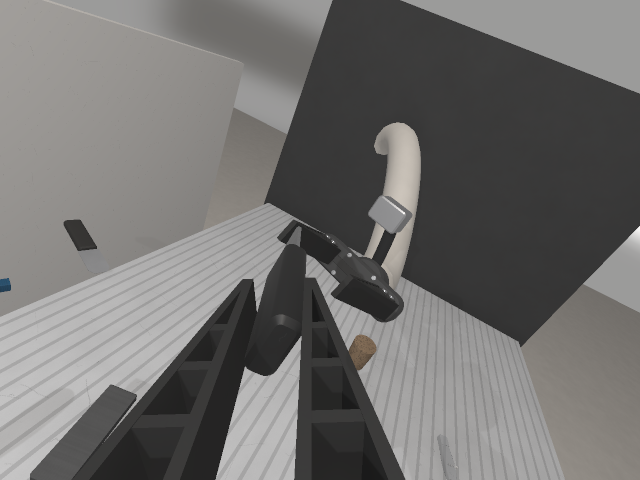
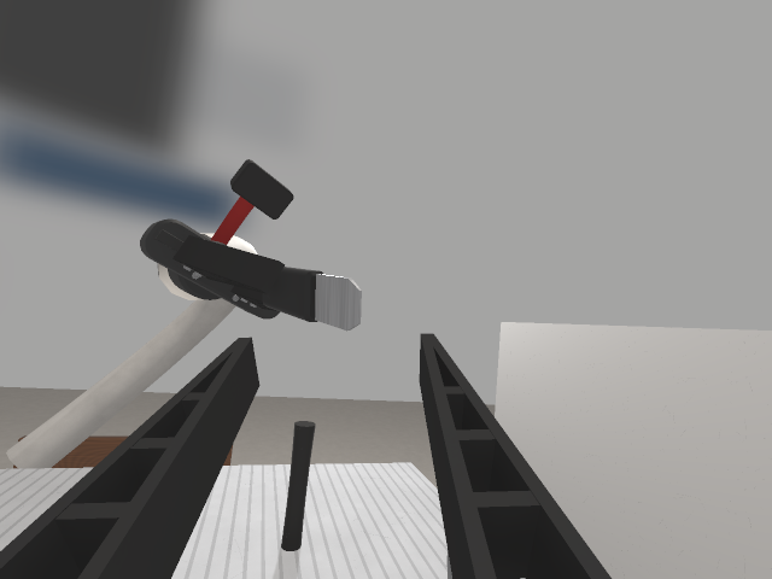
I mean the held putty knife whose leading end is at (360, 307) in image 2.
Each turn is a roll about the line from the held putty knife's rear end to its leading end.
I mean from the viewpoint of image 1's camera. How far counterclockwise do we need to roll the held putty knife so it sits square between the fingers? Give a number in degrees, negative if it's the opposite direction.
32
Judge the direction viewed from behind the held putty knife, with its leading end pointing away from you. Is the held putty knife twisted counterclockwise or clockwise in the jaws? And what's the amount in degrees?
32° clockwise
